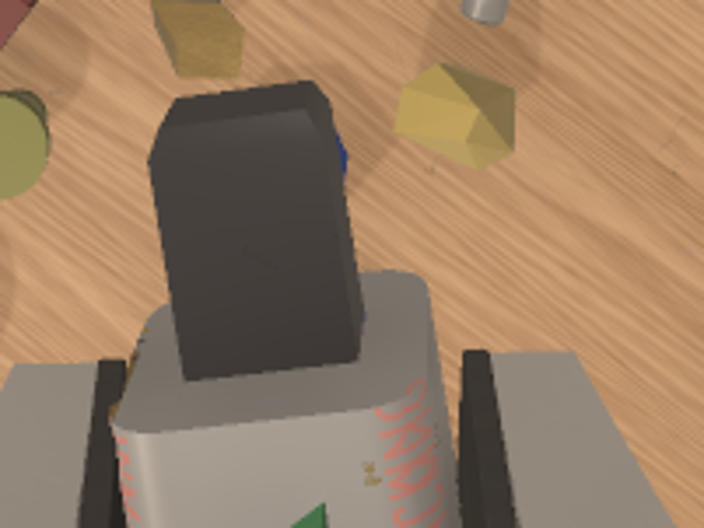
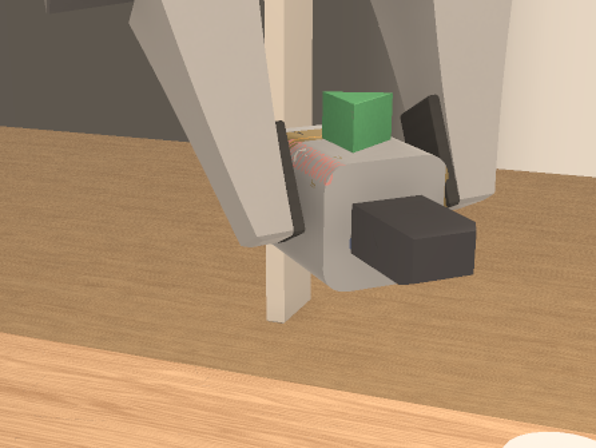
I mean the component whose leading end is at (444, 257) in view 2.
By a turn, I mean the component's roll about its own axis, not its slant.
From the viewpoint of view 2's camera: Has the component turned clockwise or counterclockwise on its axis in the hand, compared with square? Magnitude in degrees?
clockwise, 6°
